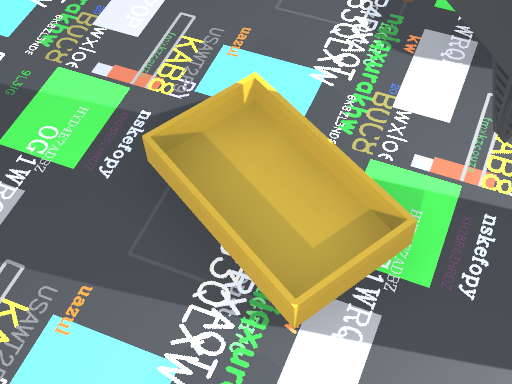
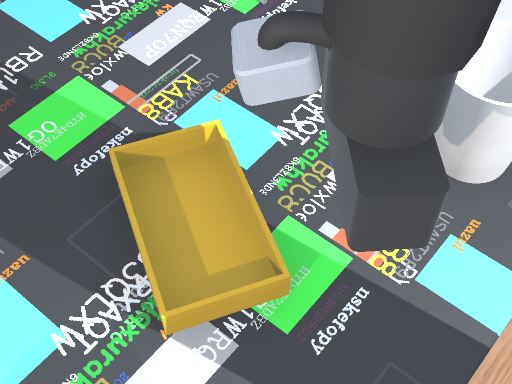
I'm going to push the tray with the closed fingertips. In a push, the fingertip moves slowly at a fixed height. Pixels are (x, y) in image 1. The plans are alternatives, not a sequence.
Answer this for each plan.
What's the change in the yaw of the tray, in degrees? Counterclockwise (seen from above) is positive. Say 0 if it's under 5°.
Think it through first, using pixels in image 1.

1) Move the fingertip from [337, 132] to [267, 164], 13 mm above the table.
Center of mass: [273, 193]
Looking along the push, its line passes 19 mm right of the center of mass.
Pushing on the right turns it counterclockwise.
Answer: 12

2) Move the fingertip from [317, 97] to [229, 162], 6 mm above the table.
Center of mass: [273, 193]
Looking along the push, its line passes 40 mm right of the center of mass.
Pushing on the right turns it counterclockwise.
Answer: 28
